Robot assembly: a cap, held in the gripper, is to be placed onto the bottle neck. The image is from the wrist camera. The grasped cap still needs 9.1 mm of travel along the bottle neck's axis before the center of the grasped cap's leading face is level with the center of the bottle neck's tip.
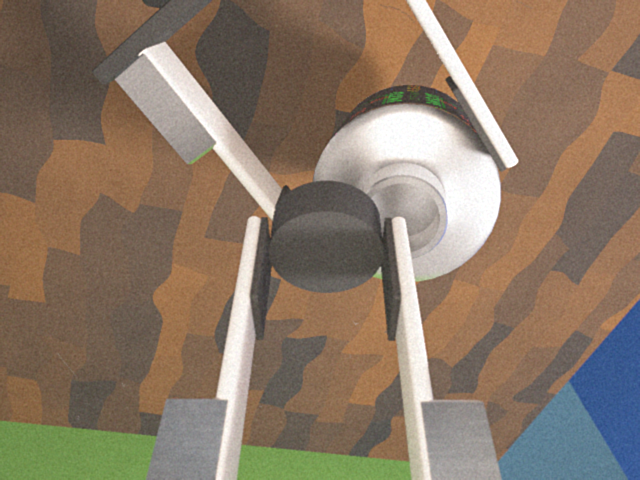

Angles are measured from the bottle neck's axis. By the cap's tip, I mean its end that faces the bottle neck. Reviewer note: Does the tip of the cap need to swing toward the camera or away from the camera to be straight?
The tip needs to swing 18° away from the camera.
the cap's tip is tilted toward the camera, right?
yes
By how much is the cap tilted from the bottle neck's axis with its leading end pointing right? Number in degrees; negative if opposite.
-12
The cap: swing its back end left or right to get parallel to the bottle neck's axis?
left
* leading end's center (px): (326, 223)
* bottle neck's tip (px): (401, 219)
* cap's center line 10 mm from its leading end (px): (326, 242)
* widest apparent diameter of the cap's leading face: 107 px
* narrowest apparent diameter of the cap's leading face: 80 px
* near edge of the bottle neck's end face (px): (413, 178)
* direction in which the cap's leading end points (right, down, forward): [0.02, -0.69, 0.73]
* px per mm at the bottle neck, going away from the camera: 2.6
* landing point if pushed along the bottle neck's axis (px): (330, 214)
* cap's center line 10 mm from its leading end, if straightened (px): (321, 233)
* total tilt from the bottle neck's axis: 22 degrees
